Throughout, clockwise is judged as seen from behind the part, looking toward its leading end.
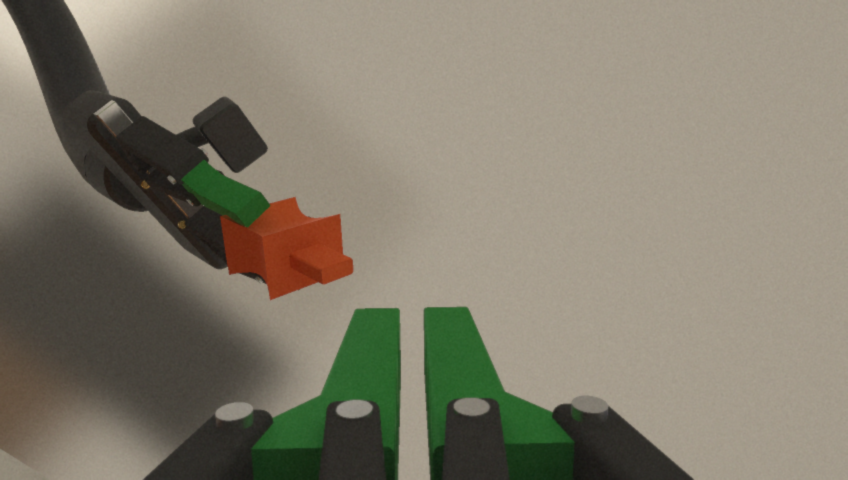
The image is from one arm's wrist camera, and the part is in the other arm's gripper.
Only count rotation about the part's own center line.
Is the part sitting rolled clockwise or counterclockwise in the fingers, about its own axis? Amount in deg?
Counterclockwise, 29.9 degrees
